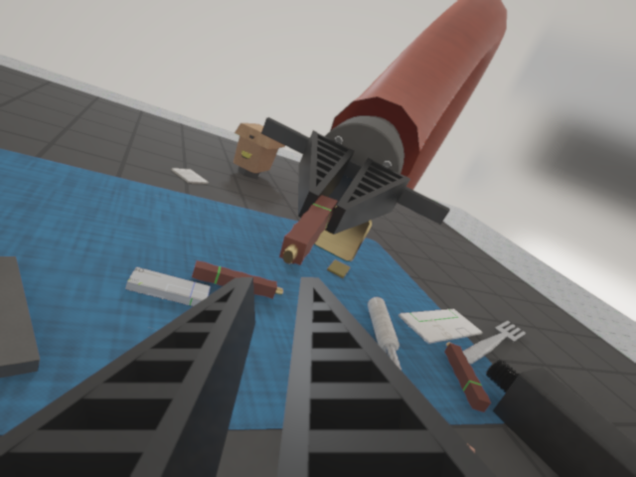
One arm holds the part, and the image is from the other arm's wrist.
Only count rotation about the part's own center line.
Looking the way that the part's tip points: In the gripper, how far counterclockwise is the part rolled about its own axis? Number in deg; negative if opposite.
-8
